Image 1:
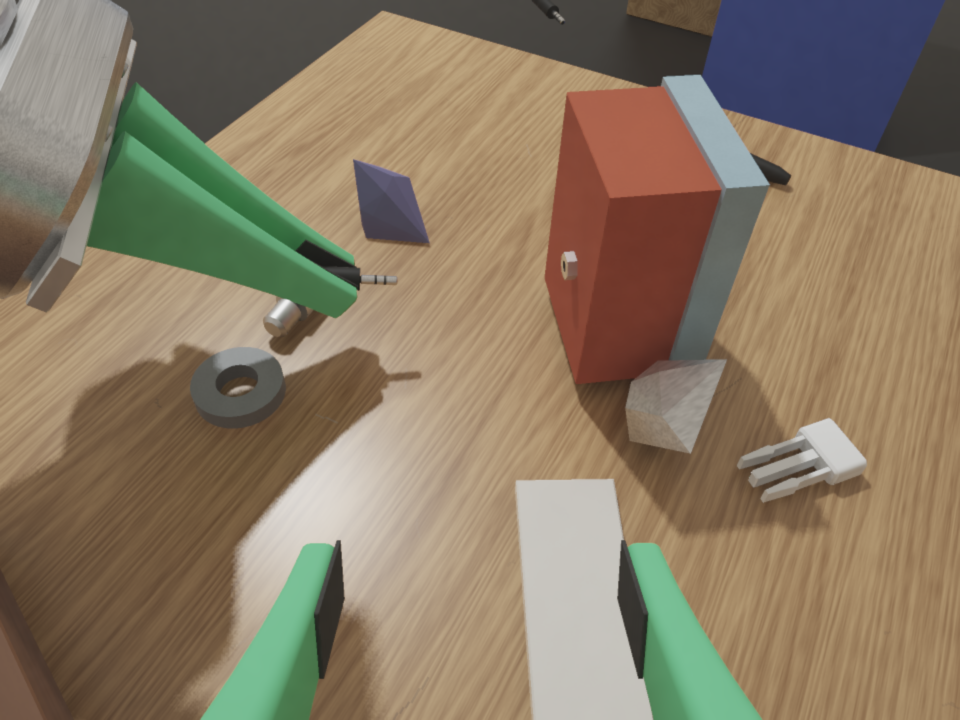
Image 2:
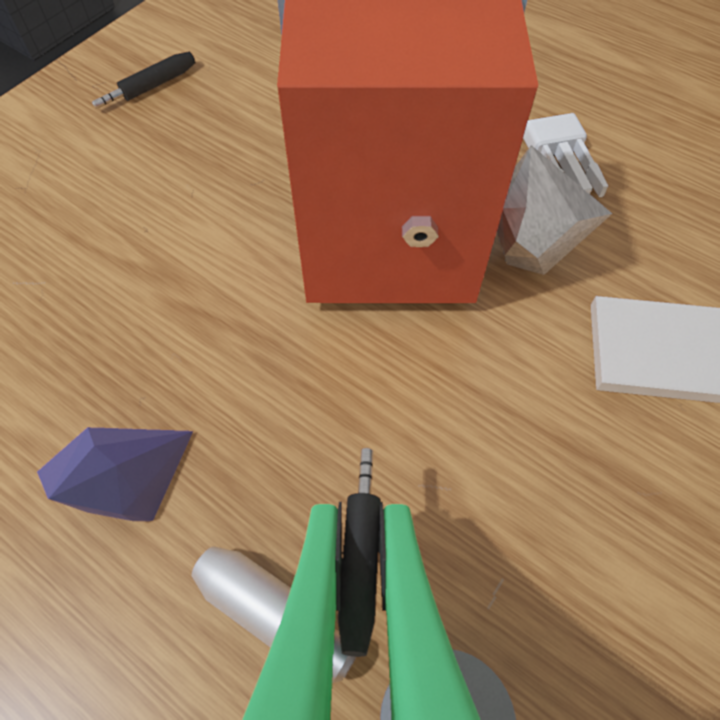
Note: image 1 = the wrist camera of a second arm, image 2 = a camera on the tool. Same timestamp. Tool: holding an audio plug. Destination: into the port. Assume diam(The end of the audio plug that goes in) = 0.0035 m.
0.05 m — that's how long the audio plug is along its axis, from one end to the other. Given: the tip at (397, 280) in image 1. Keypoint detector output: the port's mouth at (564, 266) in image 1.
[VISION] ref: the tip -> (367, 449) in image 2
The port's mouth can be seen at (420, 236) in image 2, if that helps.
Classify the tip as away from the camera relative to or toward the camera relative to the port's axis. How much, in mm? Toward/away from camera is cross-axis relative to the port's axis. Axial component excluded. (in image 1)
Away, 21.5 mm

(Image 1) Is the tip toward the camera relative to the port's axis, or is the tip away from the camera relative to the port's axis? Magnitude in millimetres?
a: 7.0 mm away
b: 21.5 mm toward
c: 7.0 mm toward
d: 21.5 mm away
d

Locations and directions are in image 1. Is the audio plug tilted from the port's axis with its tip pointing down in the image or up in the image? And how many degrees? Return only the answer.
Down, 7°

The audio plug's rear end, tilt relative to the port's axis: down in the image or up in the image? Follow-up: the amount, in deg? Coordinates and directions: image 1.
Up, 7°

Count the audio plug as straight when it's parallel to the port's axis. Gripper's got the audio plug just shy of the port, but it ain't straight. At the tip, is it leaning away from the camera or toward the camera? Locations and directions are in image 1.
Away

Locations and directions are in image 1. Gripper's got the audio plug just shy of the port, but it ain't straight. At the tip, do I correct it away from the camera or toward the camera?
Toward
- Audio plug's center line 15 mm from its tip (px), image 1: (357, 279)
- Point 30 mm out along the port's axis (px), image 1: (481, 273)
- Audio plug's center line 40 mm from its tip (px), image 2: (357, 607)
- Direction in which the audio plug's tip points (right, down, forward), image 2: [0.06, -0.82, 0.57]
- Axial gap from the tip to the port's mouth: 59.4 mm
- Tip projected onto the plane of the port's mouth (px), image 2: (366, 267)
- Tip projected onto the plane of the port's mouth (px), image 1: (551, 267)
